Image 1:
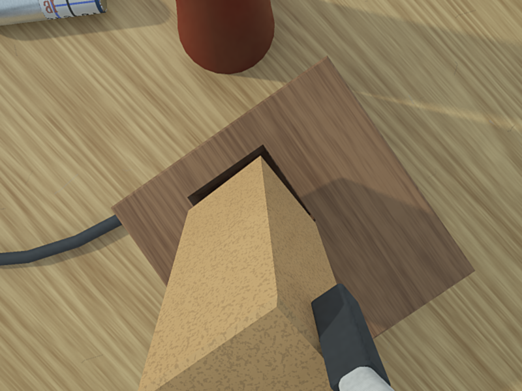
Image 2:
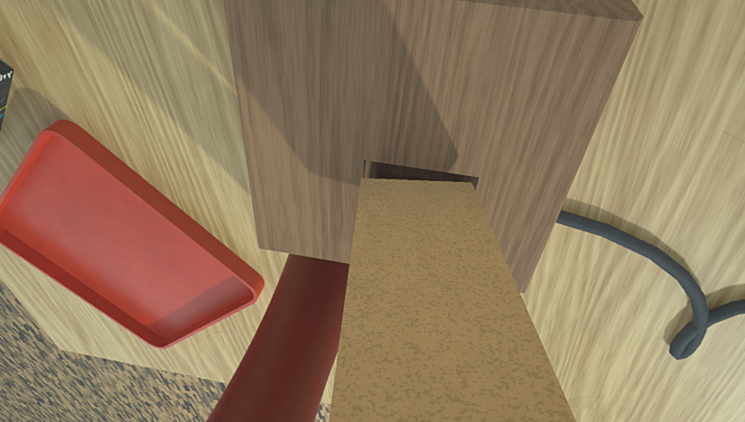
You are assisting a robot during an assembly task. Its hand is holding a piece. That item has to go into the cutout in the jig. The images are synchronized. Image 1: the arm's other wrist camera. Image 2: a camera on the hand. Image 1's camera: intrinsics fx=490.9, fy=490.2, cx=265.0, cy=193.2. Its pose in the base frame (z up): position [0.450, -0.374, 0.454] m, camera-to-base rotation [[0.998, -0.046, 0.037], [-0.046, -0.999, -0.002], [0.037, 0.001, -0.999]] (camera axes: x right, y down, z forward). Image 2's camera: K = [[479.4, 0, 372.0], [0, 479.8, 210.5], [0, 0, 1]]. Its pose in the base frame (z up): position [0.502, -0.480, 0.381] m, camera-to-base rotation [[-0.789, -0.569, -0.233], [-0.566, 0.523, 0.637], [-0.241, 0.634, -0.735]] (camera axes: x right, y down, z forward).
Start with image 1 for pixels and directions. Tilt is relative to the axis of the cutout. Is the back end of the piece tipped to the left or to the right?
right
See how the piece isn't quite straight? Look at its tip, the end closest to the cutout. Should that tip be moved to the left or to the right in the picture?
Right
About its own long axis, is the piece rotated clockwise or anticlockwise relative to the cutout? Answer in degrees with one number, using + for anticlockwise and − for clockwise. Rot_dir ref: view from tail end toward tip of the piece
3
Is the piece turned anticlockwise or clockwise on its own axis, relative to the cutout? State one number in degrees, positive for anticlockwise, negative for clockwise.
3
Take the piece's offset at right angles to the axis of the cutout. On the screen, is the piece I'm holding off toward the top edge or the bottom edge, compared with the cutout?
bottom
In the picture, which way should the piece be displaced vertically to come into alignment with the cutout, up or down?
Up
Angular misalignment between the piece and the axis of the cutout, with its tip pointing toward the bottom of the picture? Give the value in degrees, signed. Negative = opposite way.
-18
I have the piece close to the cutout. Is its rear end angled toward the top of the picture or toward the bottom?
Bottom
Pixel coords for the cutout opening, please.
(251,208)
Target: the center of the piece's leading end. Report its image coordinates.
(252,215)
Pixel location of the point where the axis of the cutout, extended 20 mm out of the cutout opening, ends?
(248,212)
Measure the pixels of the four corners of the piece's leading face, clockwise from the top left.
(193,209), (259,159), (310,221), (246,268)
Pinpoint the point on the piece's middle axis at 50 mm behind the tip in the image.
(255,281)
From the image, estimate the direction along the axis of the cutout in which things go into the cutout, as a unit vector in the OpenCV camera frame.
[0.02, -0.04, 1.00]
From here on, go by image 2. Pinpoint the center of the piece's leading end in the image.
(412,227)
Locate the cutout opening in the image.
(414,211)
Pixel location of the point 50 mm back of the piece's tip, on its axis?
(422,323)
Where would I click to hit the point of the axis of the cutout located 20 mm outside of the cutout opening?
(407,252)
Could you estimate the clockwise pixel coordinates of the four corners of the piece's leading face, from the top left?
(364,180), (466,184), (456,271), (362,267)
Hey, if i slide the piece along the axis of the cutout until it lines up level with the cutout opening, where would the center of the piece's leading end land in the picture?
(415,207)
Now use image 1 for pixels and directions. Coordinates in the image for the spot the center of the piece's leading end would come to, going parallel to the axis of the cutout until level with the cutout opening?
(253,213)
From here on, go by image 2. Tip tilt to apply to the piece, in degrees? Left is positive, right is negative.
-7°
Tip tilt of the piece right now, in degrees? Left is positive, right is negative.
+7°
